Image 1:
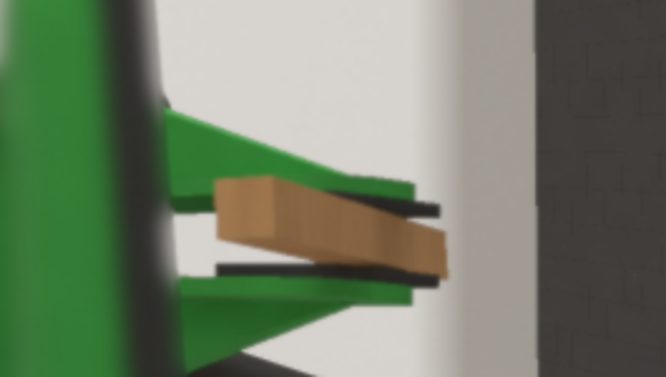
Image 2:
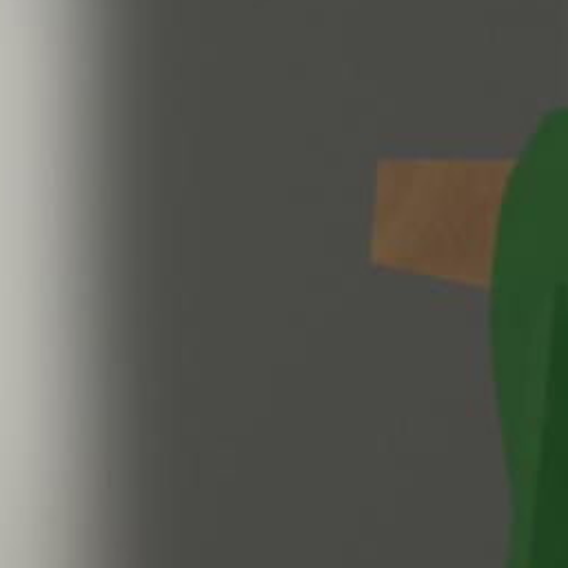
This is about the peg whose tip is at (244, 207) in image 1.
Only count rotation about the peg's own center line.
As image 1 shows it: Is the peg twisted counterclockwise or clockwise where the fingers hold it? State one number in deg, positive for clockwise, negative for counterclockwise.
-5
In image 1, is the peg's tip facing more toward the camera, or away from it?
toward
